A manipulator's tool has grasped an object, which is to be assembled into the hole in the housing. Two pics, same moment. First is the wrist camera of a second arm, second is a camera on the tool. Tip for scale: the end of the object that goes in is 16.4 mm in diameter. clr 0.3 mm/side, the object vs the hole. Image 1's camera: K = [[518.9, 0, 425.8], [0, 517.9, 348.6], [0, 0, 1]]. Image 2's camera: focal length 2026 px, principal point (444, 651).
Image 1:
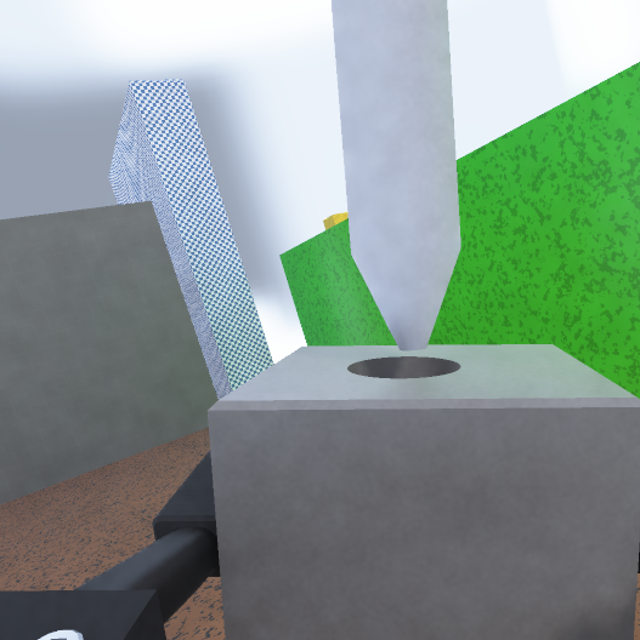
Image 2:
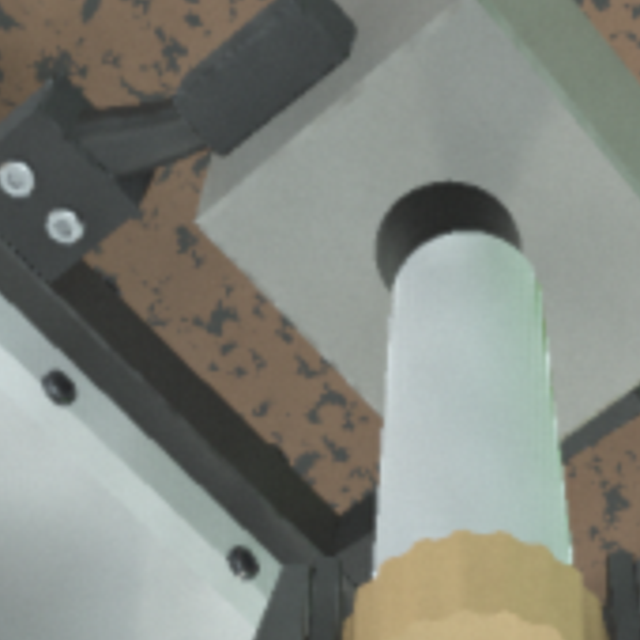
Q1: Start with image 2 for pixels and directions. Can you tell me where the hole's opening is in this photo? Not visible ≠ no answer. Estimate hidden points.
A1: (448, 251)
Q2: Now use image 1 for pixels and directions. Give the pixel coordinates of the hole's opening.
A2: (404, 366)
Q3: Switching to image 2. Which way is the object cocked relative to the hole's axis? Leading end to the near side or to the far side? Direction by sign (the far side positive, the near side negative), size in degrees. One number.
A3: 4
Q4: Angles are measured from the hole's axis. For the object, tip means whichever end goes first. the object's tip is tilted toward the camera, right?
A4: no
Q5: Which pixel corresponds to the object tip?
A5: (465, 259)
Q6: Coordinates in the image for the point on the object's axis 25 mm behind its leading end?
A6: (467, 341)
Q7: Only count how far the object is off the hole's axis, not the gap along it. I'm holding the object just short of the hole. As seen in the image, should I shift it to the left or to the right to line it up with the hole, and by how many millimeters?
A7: To the left, 2 mm
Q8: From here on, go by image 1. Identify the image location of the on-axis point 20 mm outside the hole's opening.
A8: (402, 230)
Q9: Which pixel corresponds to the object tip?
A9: (412, 348)
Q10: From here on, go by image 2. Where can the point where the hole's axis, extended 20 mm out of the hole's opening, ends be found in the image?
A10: (448, 326)
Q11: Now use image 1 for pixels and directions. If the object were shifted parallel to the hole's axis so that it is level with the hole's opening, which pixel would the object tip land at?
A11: (413, 364)
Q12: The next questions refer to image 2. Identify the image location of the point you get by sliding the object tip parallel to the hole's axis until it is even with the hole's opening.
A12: (465, 251)
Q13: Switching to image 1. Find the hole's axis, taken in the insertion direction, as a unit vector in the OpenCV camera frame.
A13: [0.01, 0.99, 0.16]
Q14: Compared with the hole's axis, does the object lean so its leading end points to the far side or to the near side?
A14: near side
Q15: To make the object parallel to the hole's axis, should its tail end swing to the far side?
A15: no
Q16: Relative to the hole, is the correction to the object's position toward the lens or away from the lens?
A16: Toward the lens
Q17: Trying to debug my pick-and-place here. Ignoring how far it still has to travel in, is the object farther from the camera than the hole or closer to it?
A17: Farther
